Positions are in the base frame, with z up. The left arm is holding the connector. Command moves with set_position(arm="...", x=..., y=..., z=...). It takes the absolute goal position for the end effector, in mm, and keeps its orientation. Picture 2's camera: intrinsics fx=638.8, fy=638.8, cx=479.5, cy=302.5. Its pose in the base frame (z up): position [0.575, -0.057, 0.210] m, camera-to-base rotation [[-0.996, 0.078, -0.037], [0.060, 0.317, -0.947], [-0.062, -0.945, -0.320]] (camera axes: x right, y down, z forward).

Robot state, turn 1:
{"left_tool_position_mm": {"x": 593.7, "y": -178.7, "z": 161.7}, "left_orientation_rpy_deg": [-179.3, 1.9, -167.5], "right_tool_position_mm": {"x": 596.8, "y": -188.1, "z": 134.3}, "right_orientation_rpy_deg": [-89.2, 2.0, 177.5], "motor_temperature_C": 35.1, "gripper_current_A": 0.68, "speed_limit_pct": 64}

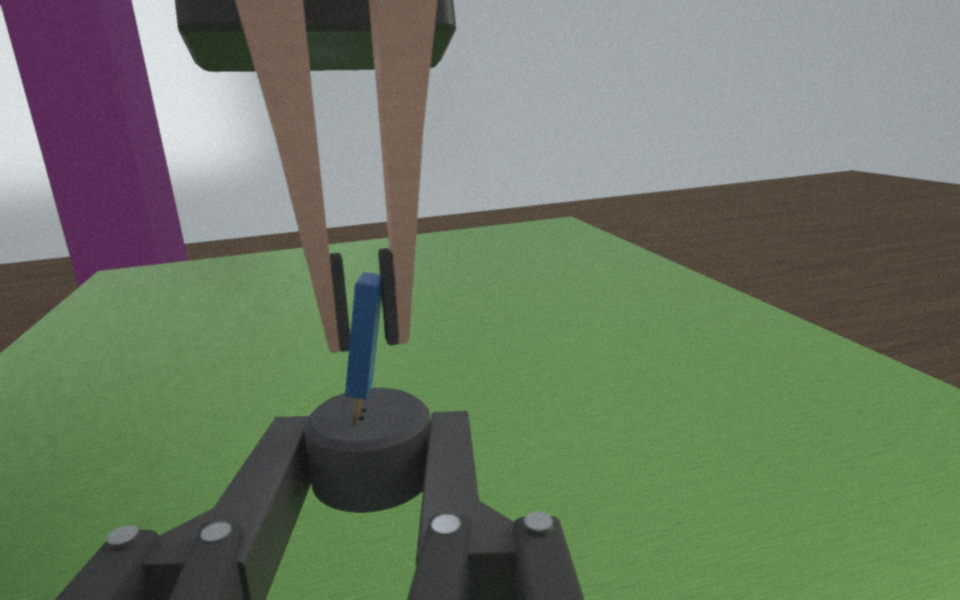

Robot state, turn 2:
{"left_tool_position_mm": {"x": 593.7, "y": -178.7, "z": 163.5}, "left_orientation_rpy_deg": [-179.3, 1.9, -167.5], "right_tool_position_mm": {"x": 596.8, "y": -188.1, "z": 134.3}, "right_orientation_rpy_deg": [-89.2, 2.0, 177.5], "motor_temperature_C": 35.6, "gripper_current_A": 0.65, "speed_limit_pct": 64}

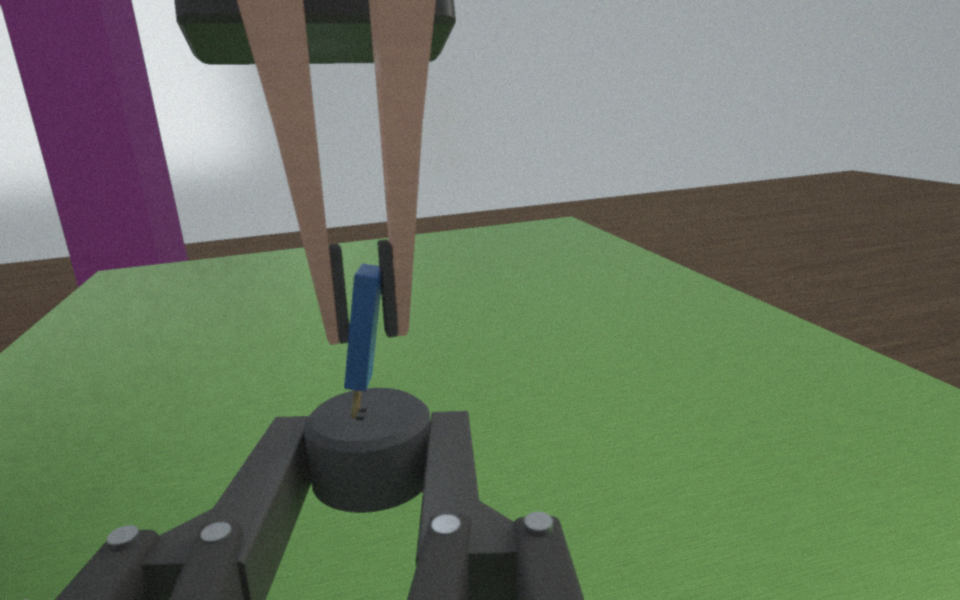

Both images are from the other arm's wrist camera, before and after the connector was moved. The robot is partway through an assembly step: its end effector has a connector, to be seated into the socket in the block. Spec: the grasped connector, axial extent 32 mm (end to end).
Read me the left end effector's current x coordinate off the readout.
593.7
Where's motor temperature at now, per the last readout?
35.6 C
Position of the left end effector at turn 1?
{"x": 593.7, "y": -178.7, "z": 161.7}
